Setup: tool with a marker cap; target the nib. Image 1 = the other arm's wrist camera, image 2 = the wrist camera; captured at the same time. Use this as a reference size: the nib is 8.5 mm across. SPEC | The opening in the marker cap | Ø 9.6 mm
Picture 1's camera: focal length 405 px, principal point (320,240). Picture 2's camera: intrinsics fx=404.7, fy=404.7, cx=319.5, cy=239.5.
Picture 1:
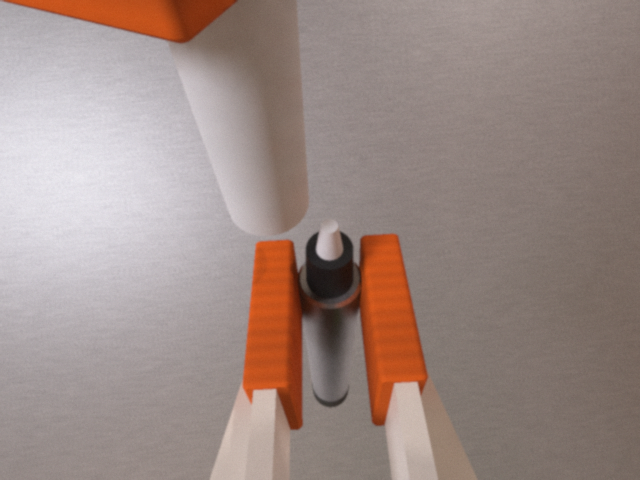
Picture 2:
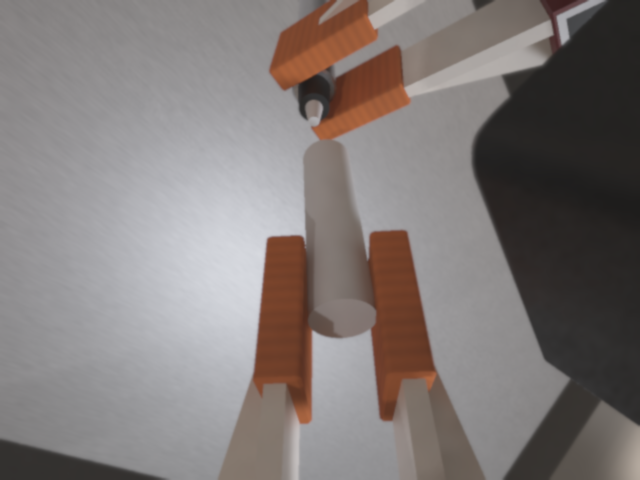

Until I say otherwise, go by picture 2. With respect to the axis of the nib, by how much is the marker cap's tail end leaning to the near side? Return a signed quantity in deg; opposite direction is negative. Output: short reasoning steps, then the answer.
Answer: Leading end at (326,159)
30 mm back along its center line: (335,247)
If it were straight, that would be at (329,250)
The difference has a component of 3.5 px to the near side
At about 3.43 px/mm, that's 3.5 / 3.43 = 1.0 mm
Its tail end leans asin(1.0 / 30) = 2° that way, so its leading end points to the far side
Answer: 2
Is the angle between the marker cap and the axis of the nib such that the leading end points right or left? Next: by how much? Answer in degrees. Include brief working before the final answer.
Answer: Leading end at (326,159)
30 mm back along its center line: (335,247)
If it were straight, that would be at (329,250)
The difference has a component of 6.1 px right
At about 5.16 px/mm, that's 6.1 / 5.16 = 1.2 mm
Its tail end leans asin(1.2 / 30) = 2° that way, so its leading end points left
Answer: 2° left
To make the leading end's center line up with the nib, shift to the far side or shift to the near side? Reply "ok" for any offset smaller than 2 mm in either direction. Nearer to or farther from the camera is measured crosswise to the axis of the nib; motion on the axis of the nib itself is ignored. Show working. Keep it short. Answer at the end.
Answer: Picture 2: leading end at (326,159), nib at (313,121)
Picture 1: leading end at (269,203), nib at (329,225)
Let g be the gap along the axis, d the offset away from picture 2's camera, and s the offset to the right in picture 2
s ≈ 2.9 mm
In picture 2 it looks 8.8 mm out along the axis: 0.51 g + 0.86 d - 0.02 s = 8.8
In picture 1 it looks -8.5 mm across the axis (right is positive): -0.87 d - 0.49 s = -8.5
Solving: g = 3.6 mm, d = 8.1 mm
Answer: near side
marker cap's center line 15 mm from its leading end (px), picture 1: (252,122)
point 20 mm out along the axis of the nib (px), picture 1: (328,115)
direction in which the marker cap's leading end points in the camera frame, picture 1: [0.01, 0.51, 0.86]
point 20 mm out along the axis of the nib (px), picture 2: (313,174)
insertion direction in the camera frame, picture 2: [-0.01, -0.73, 0.68]
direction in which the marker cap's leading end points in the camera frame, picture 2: [-0.05, -0.71, 0.71]
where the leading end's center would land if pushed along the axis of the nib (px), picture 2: (326,150)
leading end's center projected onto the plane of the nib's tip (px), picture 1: (272,218)
